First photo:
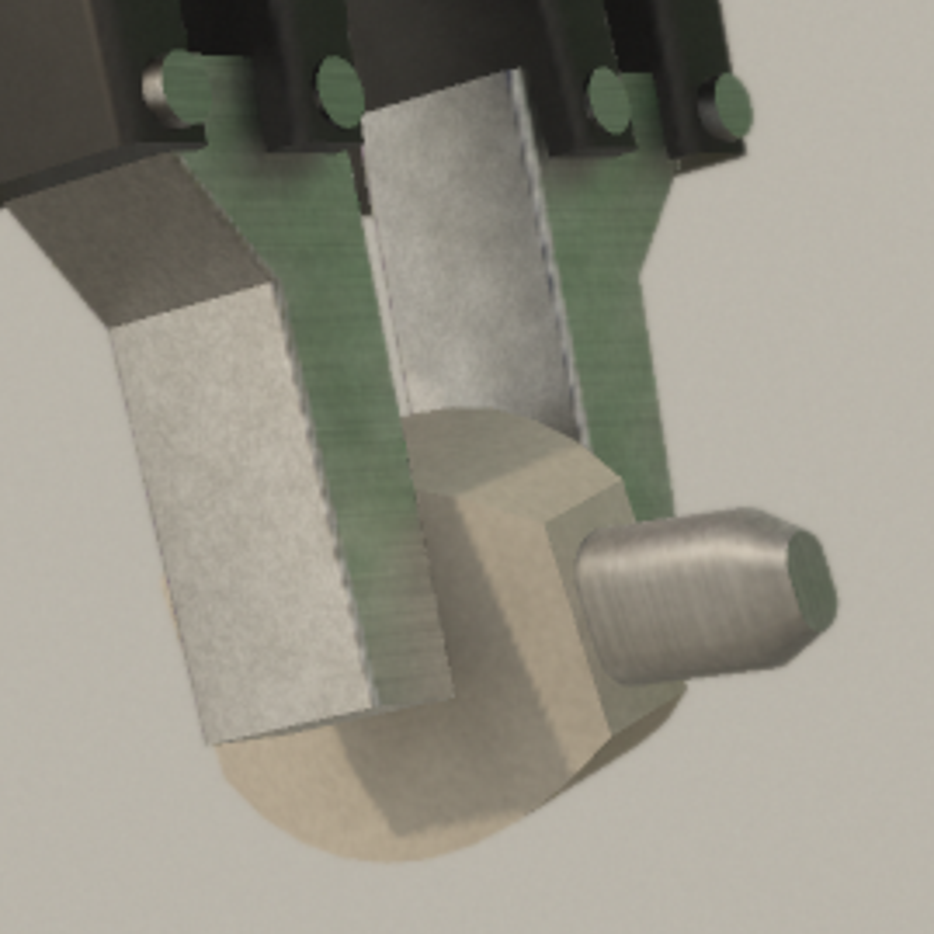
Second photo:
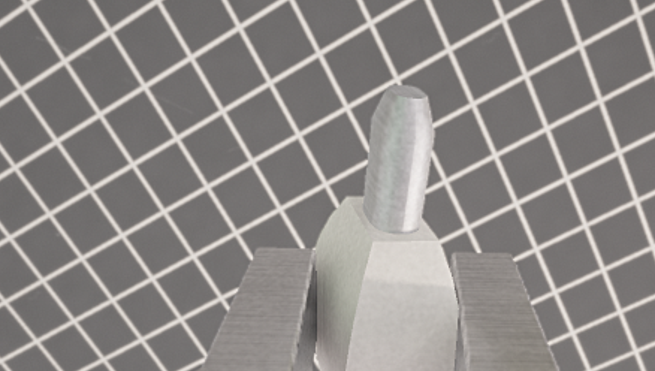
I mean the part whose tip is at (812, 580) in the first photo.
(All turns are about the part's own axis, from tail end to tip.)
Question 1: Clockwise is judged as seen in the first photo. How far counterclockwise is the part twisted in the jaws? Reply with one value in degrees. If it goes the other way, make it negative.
16

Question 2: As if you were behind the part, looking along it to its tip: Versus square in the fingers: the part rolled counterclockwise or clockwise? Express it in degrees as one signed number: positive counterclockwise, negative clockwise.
-16

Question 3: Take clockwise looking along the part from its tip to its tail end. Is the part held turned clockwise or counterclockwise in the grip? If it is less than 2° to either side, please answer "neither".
counterclockwise
